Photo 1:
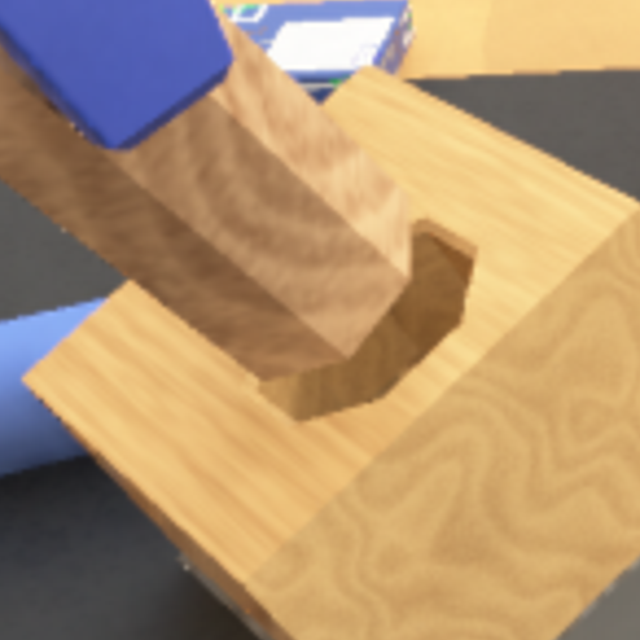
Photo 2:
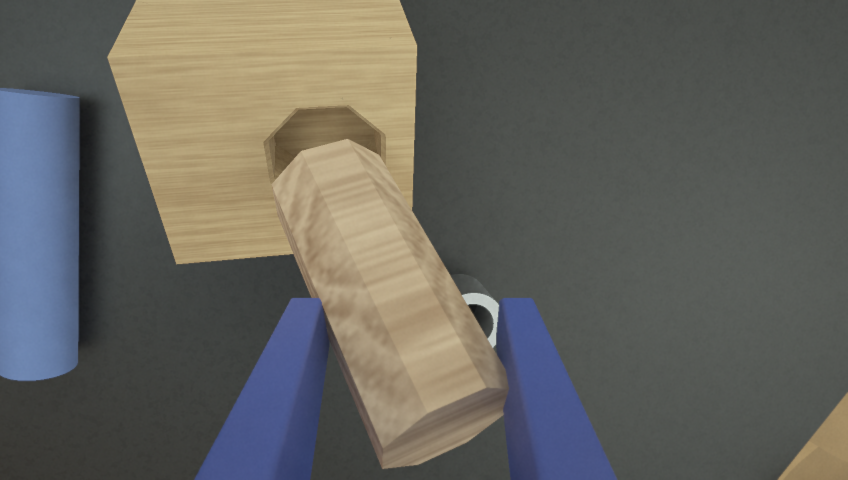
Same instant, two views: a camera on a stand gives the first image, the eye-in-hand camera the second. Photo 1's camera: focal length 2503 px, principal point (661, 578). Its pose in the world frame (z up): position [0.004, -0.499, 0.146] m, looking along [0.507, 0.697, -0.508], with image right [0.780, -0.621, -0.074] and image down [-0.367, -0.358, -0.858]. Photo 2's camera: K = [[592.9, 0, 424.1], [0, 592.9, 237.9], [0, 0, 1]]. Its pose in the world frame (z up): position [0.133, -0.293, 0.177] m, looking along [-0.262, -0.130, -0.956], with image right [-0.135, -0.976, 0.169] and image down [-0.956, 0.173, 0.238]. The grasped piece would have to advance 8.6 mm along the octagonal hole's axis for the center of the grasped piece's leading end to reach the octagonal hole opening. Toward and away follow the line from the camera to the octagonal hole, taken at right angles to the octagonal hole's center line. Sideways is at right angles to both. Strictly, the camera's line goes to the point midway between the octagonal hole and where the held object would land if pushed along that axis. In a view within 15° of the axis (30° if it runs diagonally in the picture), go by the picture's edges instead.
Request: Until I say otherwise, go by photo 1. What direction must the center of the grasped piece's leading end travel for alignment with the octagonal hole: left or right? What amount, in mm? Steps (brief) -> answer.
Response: Tip at (305, 266), octagonal hole at (359, 319)
Gap along the axis ≈ 8.6 mm
Pushed straight in, it lands at (351, 324)
Its miss has a component of 9.4 px left
Scale that way ≈ 9.82 px/mm
Offset = 9.4 / 9.82 = 1.0 mm
So: right, 1.0 mm
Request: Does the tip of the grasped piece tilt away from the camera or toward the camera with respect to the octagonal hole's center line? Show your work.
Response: If it were straight, the grasped piece would be seen about 60° from end-on
It's seen about 43° from end-on
Its tail end leans 60 - 43 = 17° toward the camera, so its tip points away from the camera
So: away
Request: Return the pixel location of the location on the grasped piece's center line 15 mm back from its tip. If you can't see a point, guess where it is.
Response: (223, 194)
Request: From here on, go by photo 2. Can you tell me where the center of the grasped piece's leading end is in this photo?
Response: (328, 185)
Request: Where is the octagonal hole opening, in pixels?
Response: (327, 159)
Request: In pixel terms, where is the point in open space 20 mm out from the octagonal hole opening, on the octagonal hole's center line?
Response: (332, 215)
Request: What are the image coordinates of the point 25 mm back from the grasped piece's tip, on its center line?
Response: (372, 273)
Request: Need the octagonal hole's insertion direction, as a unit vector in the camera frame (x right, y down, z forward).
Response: [-0.17, -0.66, 0.73]
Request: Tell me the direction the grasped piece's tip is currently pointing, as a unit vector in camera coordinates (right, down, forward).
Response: [-0.43, -0.73, 0.54]
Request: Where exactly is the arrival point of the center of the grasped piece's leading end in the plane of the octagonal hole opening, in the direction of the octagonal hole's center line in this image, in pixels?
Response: (326, 162)
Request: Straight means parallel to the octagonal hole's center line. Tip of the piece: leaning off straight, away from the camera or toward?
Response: Toward
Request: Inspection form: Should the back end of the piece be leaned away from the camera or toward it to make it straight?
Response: The back end should be leaned 10° toward the camera.
